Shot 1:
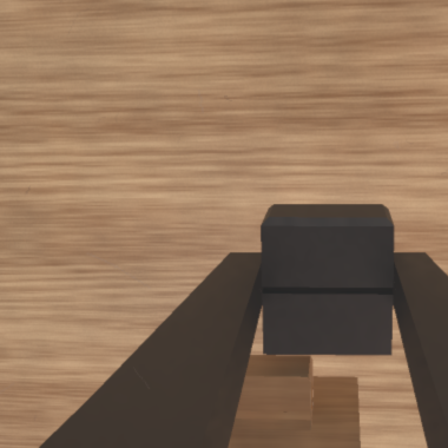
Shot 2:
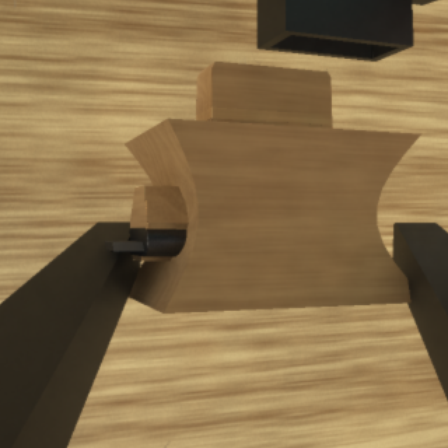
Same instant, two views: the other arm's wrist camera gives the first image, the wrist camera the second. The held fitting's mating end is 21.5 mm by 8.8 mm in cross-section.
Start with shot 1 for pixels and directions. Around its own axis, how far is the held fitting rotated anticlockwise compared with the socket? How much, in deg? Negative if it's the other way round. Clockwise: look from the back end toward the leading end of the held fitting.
0.7

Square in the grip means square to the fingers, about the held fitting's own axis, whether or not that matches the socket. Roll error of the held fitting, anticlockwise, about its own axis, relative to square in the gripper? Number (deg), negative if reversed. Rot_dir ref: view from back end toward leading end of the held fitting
-22.5

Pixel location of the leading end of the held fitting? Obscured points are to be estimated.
(260, 365)

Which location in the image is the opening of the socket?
(327, 339)

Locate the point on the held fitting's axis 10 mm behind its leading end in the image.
(261, 408)

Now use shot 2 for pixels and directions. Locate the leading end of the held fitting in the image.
(263, 71)

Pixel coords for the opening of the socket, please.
(334, 47)

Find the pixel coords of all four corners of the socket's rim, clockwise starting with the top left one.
(269, 47), (291, 34), (399, 47), (372, 58)

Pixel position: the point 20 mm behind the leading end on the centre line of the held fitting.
(264, 188)

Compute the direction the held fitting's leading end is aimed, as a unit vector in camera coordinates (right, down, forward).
[0.00, -0.99, 0.16]

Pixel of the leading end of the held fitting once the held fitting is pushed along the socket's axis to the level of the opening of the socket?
(263, 39)

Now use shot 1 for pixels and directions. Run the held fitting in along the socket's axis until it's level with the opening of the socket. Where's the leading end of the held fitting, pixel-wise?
(260, 339)
